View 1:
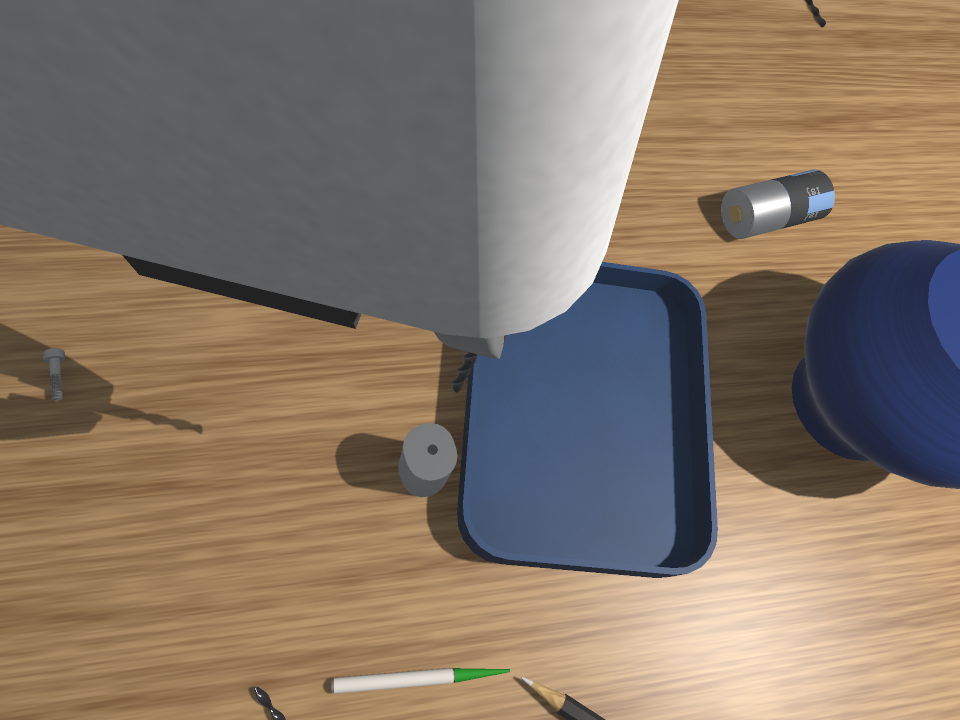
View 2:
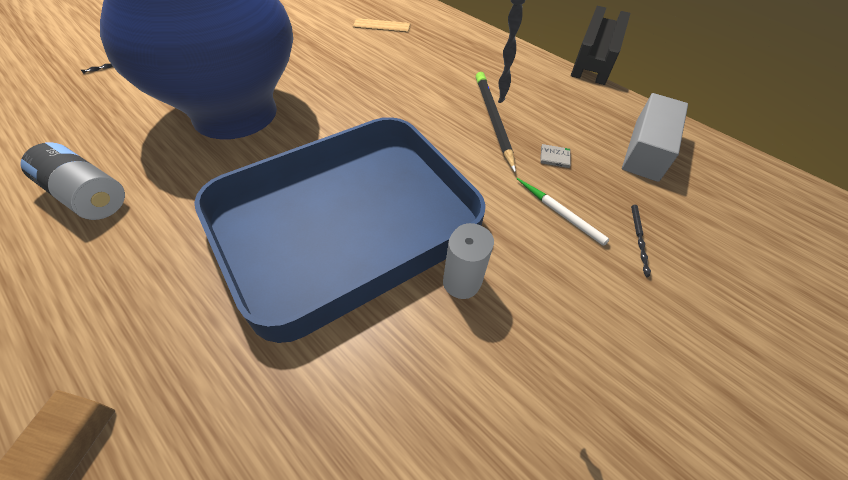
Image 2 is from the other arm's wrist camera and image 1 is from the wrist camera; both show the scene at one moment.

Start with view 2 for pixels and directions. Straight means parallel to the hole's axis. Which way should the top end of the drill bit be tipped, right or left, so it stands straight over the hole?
It should be tipped right.
